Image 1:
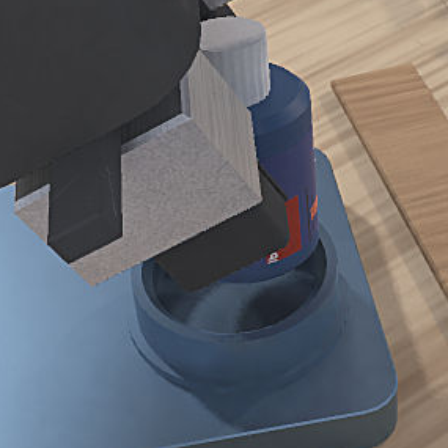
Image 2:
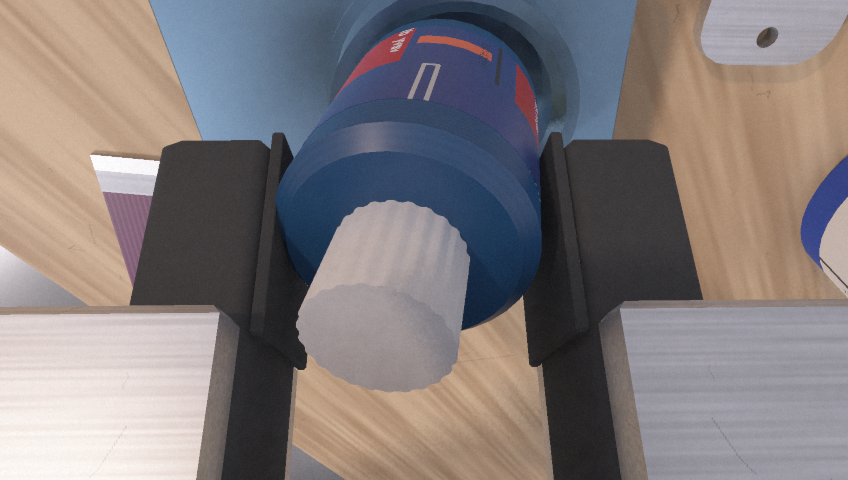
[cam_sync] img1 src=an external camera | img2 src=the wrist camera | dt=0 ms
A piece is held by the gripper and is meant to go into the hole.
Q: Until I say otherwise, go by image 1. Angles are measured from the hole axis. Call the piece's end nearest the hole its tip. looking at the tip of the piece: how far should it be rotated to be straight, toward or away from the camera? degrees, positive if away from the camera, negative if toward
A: +10°
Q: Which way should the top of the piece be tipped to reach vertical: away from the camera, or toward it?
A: toward
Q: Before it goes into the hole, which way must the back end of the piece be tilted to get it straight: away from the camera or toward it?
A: The back end must be tilted 10° toward the camera.
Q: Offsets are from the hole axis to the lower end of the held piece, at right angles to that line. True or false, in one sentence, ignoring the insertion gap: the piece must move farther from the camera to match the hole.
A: False, it must not move farther from the camera.
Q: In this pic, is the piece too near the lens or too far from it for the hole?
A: Too far
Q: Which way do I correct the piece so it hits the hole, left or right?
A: left
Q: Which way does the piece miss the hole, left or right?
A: right
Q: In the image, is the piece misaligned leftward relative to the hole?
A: No
